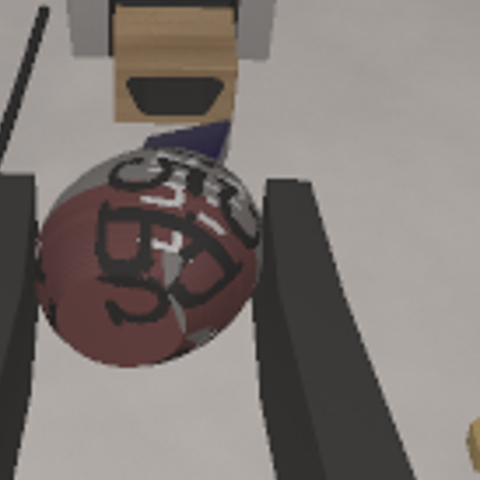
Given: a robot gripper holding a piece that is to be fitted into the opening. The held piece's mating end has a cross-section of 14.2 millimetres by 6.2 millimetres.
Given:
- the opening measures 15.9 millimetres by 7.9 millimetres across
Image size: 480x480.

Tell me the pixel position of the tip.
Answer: (193, 144)
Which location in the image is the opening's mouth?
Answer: (174, 96)
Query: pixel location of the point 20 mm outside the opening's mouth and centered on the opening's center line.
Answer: (178, 178)
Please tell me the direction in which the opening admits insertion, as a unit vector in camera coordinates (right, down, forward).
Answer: [-0.01, -0.71, 0.71]
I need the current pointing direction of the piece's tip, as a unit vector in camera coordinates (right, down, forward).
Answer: [0.23, -0.54, 0.81]
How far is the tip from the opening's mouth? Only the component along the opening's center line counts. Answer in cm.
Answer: 1.11 cm
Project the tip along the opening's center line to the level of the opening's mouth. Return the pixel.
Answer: (191, 100)
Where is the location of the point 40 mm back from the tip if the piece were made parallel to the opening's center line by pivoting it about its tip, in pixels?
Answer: (205, 341)
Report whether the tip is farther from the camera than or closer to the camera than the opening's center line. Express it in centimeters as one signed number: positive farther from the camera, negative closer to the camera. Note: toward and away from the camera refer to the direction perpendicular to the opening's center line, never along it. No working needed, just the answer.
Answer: 0.09
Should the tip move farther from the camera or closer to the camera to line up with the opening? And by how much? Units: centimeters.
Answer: Closer, 0.09 cm
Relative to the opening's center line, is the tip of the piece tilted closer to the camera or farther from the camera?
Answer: Farther
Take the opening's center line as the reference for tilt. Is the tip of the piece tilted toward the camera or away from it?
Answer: away
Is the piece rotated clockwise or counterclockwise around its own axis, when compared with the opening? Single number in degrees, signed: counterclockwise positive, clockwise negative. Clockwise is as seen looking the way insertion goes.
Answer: 23
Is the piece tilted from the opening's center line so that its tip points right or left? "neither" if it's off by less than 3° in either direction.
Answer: Right
